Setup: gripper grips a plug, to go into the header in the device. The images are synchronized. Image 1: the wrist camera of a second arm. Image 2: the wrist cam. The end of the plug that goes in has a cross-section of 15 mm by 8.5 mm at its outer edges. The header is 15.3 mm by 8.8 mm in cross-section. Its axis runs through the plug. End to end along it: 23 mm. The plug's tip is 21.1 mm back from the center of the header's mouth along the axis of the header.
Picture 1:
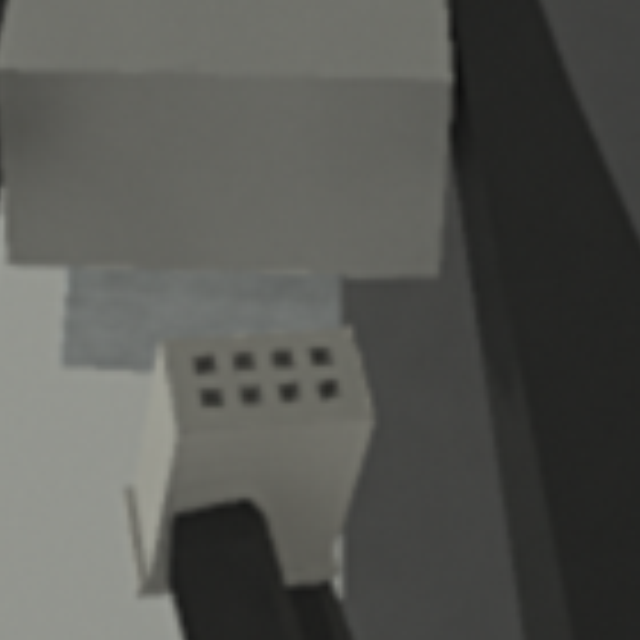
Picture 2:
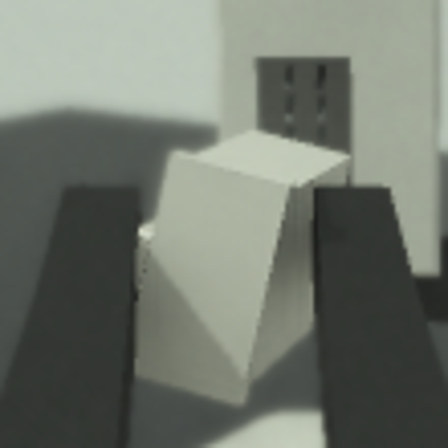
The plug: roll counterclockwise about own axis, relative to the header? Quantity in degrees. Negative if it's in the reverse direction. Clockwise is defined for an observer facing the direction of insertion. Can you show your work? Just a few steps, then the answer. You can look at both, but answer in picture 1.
Across its tip, its midline runs from (168, 383) to (363, 370)
Matched to the header, that would run from (167, 364) to (365, 389)
So it's rolled about 13° clockwise
So: -13

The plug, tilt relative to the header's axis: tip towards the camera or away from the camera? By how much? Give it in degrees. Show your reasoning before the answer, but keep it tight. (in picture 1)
Tip at (266, 376)
10 mm back along its center line: (249, 451)
If it were straight, that would be at (266, 473)
The difference has a component of 19.1 px away from the camera
At about 9.17 px/mm, that's 19.1 / 9.17 = 2.1 mm
Its back end leans asin(2.1 / 10) = 12° that way, so its tip points towards the camera
So: Towards, 12°

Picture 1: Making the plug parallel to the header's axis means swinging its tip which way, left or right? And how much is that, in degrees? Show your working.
Tip at (266, 376)
10 mm back along its center line: (249, 451)
If it were straight, that would be at (266, 473)
The difference has a component of 16.8 px left
At about 12.84 px/mm, that's 16.8 / 12.84 = 1.3 mm
Its back end leans asin(1.3 / 10) = 7° that way, so its tip points right
So: Left, 7°

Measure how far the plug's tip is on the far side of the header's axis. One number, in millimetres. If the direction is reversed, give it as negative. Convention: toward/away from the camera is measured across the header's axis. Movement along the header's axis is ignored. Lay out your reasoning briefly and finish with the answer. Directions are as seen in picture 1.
Picture 1: tip at (266, 376), header at (234, 161)
Picture 2: tip at (282, 229), header at (304, 137)
Let g be the gap along the axis, d the offset away from picture 1's camera, and s the offset to the right in picture 1
s ≈ 2.4 mm
In picture 1 it looks 16.2 mm out along the axis: 0.8 g - 0.6 d + 0.01 s = 16.2
In picture 2 it looks -1.1 mm across the axis (right is positive): -1.0 d + 0.07 s = -1.1
Solving: g = 21.2 mm, d = 1.3 mm
So: 1.3

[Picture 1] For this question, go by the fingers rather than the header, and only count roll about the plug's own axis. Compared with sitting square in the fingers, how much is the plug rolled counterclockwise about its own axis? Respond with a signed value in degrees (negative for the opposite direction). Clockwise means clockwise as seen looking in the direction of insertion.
-13
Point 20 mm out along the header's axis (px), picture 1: (234, 376)
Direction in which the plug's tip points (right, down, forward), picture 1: [0.13, -0.69, -0.71]
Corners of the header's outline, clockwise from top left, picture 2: (255, 57), (351, 56), (352, 216), (258, 217)
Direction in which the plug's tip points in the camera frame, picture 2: [0.24, -0.16, 0.96]
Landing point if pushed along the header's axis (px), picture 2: (290, 162)
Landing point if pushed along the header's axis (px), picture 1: (269, 150)
